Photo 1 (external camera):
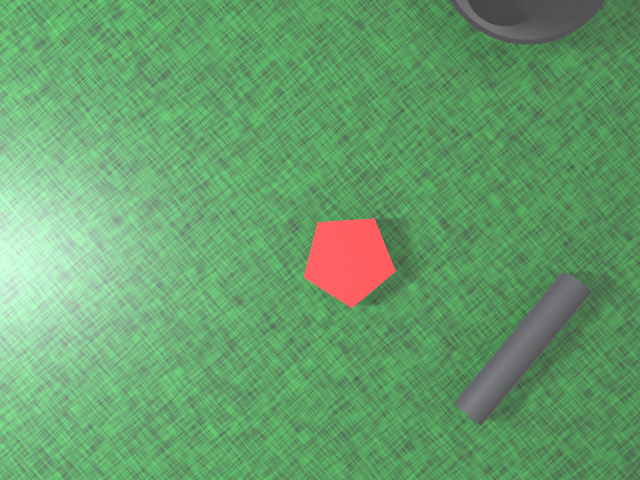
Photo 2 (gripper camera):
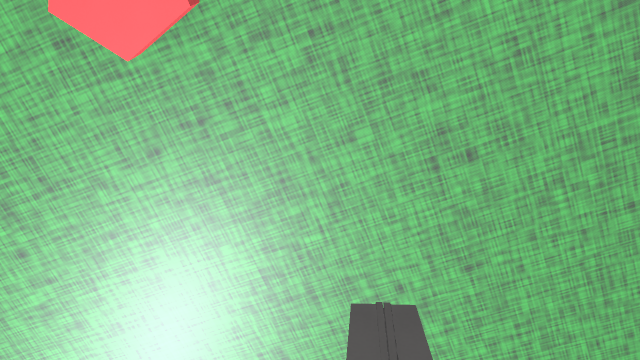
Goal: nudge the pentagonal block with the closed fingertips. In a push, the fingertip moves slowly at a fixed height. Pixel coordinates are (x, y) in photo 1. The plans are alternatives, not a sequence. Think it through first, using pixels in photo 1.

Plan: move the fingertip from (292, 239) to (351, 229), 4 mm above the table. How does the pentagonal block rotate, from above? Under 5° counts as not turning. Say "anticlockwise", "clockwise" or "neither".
Center of mass: (348, 259)
Looking along the push, its line passes 22 mm left of the center of mass.
Pushing on the left turns it clockwise.
Answer: clockwise

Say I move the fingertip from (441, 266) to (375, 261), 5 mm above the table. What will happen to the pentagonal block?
Center of mass: (348, 259)
Looking along the push, its line passes 1 mm left of the center of mass.
That leaves almost no lever to turn it.
Answer: It slides along with almost no turn.

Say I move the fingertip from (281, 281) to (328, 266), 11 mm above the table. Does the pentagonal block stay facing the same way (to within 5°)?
Center of mass: (348, 259)
The line of the push goes through the center of mass.
That leaves almost no lever to turn it.
Answer: Yes
